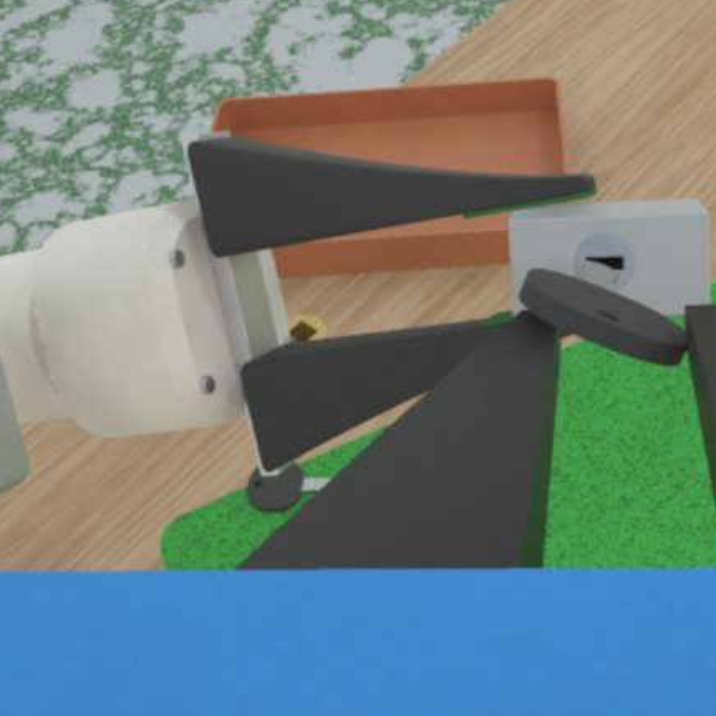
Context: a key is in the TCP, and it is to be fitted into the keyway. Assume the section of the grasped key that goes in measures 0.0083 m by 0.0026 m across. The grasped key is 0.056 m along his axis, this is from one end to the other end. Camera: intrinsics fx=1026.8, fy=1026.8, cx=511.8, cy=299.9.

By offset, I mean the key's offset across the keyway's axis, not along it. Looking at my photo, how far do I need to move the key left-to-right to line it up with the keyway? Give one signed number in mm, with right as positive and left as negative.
+1 mm
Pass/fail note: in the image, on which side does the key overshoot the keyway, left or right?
Left
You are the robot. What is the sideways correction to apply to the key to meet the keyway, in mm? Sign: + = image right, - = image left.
+1 mm
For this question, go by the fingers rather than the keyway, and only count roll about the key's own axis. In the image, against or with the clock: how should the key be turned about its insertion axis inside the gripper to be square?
against the clock
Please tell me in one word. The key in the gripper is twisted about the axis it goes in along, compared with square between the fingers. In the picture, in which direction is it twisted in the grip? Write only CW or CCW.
CW
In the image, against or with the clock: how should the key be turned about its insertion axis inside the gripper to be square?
against the clock
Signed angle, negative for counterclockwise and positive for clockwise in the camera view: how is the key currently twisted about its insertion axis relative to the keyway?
24°
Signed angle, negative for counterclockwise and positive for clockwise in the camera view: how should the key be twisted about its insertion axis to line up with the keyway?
-24°
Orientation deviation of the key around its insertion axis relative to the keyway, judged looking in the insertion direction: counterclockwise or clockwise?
clockwise
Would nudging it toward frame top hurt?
Yes
